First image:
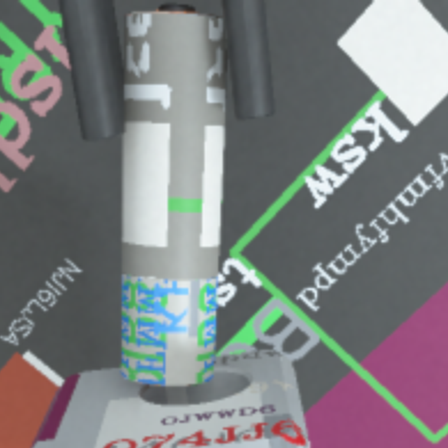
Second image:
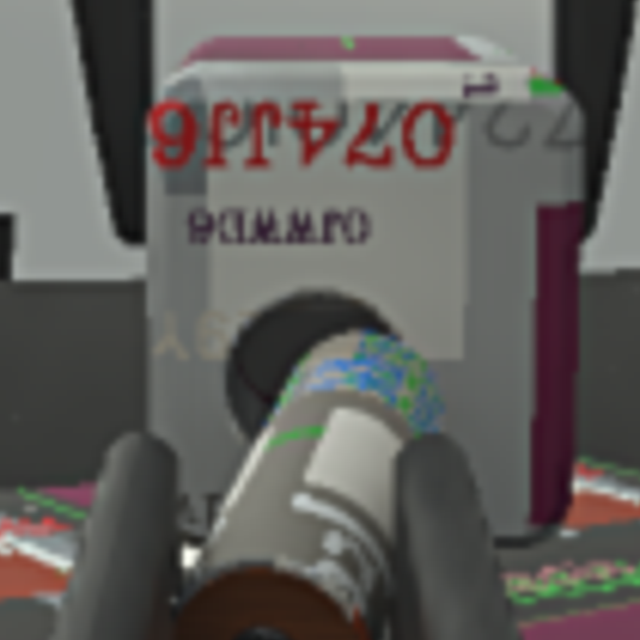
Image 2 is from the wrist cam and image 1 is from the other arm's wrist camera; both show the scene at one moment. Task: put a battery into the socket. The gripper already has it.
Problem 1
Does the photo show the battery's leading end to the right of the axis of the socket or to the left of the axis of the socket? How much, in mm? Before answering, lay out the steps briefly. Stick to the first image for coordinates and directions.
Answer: Leading end at (167, 376), socket at (195, 385)
Gap along the axis ≈ 1.4 mm
Pushed straight in, it lands at (168, 385)
Its miss has a component of 27.0 px left
Scale that way ≈ 6.47 px/mm
Offset = 27.0 / 6.47 = 4.2 mm
Final answer: 4.2 mm left

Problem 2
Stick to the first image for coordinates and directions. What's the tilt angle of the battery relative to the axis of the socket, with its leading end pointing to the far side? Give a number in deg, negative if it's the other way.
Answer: -4

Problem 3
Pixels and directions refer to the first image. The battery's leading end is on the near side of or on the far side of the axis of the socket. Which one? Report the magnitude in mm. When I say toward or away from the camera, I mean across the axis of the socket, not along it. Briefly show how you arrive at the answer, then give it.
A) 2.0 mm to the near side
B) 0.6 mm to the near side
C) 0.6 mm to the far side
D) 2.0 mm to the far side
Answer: The first image: leading end at (167, 376), socket at (195, 385)
The second image: leading end at (365, 406), socket at (317, 384)
Let g be the gap along the axis, d the offset away from the first image's camera, and s the offset to the right in the first image
s ≈ -4.2 mm
In the first image it looks 1.9 mm out along the axis: 0.95 g + 0.31 d = 1.9
In the second image it looks 2.2 mm out along the axis: 0.24 g + 0.97 d + 0.02 s = 2.2
Solving: g = 1.3 mm, d = 2.0 mm
Final answer: D

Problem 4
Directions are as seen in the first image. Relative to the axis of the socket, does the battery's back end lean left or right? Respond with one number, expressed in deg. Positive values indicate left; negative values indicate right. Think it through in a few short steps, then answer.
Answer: Leading end at (167, 376)
50 mm back along its center line: (176, 16)
If it were straight, that would be at (111, 17)
The difference has a component of 65.5 px right
At about 7.43 px/mm, that's 65.5 / 7.43 = 8.8 mm
Its back end leans asin(8.8 / 50) = 10° that way, so its leading end points left
Final answer: -10
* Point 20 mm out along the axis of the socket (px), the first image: (177, 254)
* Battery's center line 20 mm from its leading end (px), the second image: (332, 489)
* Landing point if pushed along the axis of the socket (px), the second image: (364, 402)

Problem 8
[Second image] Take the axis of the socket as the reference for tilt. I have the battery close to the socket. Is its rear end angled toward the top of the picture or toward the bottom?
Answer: Bottom
